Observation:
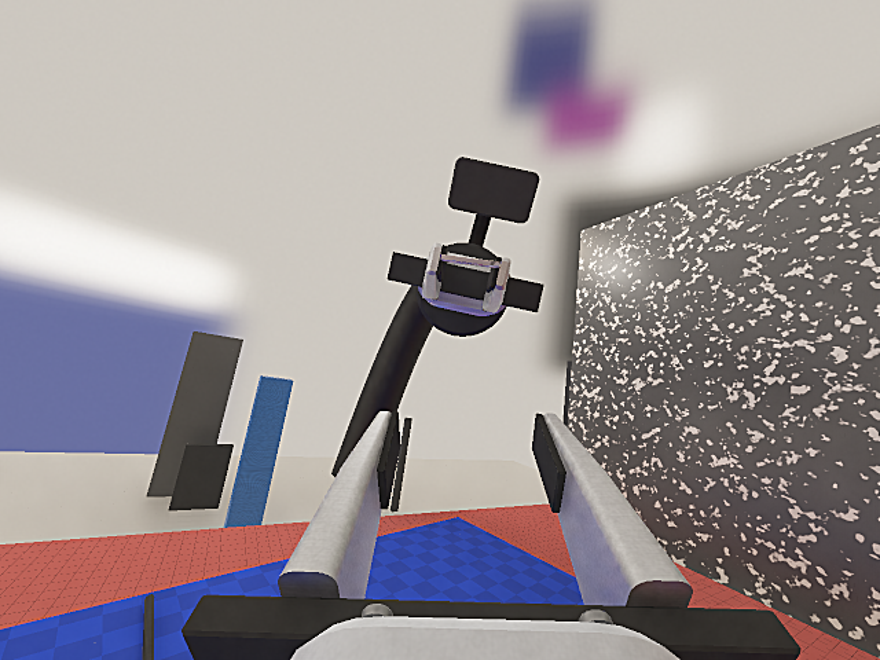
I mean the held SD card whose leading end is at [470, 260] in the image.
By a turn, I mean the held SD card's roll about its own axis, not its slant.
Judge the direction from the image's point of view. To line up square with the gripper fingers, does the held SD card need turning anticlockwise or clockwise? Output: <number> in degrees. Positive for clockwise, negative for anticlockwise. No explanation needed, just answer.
5
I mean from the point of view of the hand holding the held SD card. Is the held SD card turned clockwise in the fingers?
Yes
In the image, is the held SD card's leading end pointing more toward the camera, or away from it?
Toward
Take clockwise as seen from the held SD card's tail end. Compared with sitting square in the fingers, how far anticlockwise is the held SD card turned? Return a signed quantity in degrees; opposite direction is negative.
-5
